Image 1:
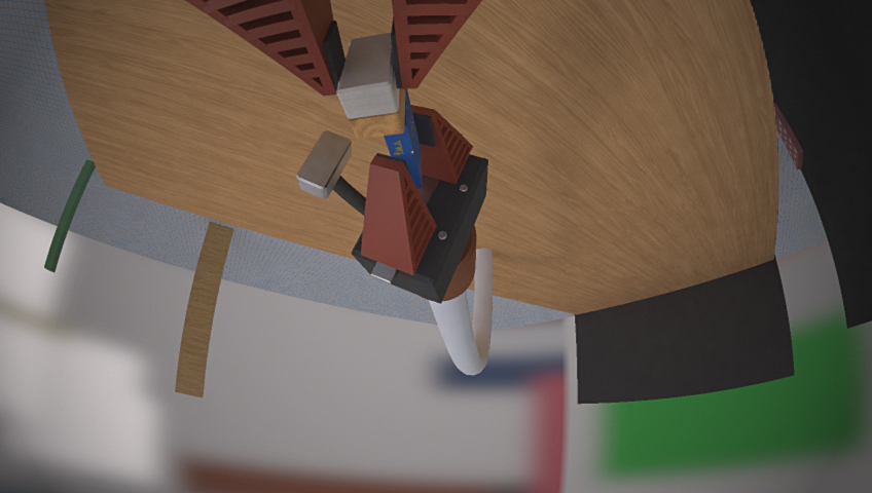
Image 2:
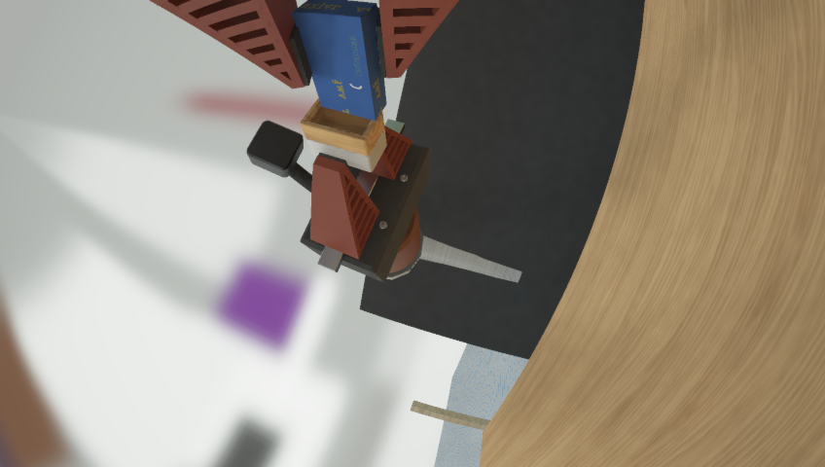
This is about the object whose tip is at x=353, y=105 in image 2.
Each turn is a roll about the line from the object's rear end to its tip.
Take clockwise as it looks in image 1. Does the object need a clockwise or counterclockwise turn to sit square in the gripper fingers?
Clockwise
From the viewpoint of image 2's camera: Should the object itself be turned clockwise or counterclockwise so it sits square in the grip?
Counterclockwise
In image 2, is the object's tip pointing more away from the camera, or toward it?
Away
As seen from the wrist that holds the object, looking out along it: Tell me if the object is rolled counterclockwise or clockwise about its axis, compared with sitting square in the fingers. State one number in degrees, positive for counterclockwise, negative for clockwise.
-26.1
